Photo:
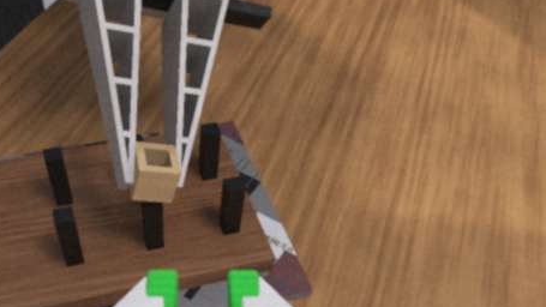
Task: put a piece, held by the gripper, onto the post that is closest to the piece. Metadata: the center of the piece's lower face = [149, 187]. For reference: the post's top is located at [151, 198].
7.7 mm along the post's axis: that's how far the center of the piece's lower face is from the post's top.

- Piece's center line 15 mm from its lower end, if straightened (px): [147, 163]
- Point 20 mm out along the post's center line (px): [149, 168]
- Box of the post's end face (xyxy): [140, 190, 162, 207]
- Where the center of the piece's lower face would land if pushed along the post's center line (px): [150, 198]
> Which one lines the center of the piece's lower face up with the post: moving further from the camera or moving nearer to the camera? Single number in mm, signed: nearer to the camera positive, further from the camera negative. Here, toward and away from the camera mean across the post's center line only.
+0.2
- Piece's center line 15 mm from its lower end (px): [156, 162]
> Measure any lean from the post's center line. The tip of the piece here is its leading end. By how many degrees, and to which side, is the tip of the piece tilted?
15° to the left
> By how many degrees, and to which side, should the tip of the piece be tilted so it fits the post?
15° to the right
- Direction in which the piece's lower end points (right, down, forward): [-0.28, 0.63, 0.72]
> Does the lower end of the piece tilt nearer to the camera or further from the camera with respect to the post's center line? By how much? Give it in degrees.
Nearer, 3°
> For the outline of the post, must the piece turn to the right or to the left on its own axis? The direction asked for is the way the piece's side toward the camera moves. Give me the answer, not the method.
Right
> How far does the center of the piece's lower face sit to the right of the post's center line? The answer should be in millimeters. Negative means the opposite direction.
-0.6
